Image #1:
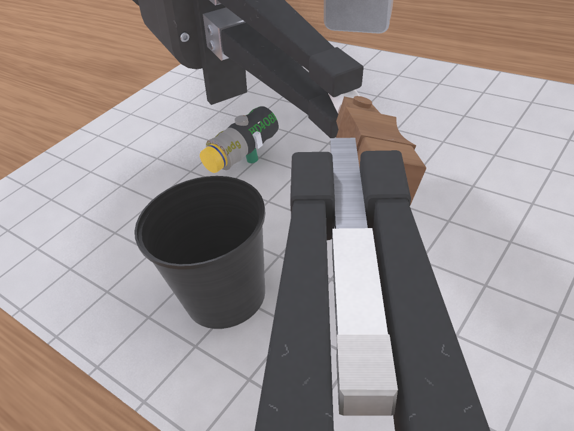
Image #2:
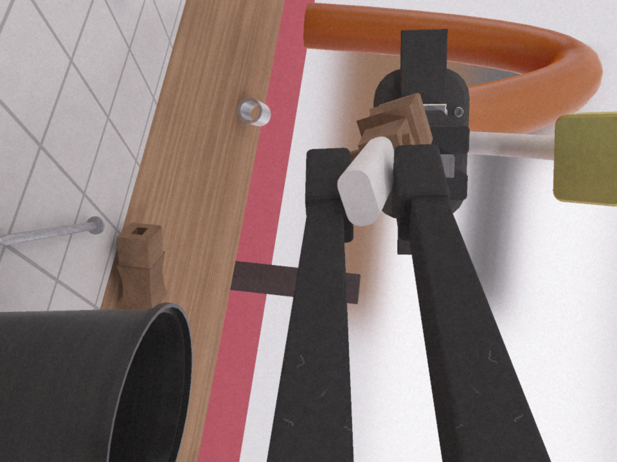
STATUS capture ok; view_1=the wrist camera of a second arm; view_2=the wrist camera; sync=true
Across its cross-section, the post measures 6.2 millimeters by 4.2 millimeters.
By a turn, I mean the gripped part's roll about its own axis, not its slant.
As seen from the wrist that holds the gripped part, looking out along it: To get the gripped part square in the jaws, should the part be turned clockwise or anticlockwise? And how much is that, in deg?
Clockwise, 17°

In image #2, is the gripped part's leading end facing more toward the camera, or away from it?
Away

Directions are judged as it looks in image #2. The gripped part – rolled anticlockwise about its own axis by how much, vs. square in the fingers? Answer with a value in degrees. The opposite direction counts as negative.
17

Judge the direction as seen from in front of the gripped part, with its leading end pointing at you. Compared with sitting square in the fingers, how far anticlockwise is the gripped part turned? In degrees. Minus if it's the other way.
-17
